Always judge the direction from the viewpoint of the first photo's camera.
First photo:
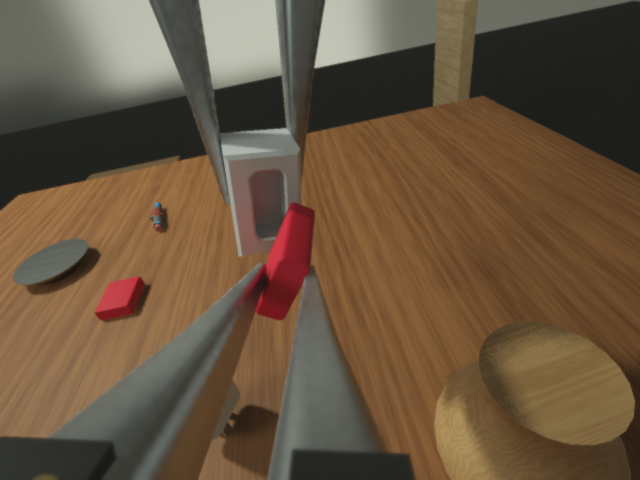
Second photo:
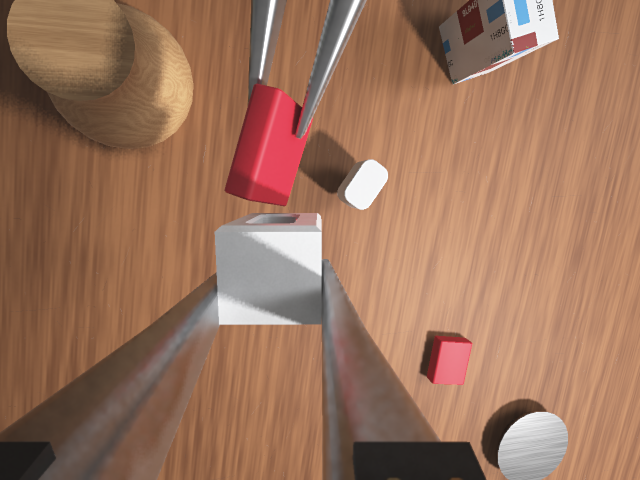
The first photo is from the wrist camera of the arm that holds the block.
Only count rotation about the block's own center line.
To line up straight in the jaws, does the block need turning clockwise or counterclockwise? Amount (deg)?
Counterclockwise, 22°

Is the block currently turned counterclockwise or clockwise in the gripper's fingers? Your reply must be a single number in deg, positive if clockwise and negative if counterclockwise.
+22

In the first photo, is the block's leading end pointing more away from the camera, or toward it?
Away
